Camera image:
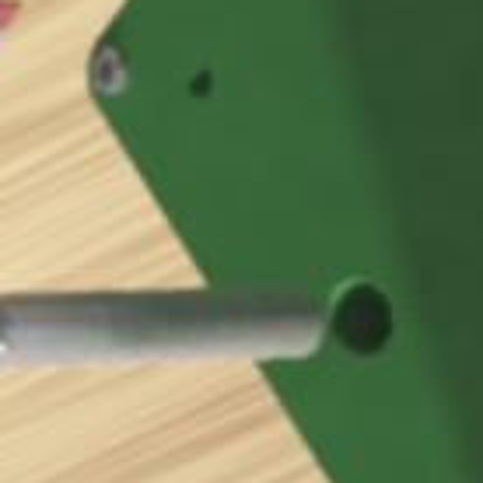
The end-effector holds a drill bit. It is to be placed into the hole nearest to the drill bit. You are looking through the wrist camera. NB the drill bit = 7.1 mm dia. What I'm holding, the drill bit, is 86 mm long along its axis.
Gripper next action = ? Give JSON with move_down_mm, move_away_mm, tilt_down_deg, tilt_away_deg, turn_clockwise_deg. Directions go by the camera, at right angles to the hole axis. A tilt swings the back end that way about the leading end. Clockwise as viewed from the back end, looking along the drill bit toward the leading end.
{"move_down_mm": -0.1, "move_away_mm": 0.1, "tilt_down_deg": 0, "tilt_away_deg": 0, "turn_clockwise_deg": 0}
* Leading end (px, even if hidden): (300, 320)
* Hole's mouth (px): (359, 317)
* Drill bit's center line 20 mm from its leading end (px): (142, 325)
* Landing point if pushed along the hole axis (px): (360, 318)
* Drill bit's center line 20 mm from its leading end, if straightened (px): (142, 325)
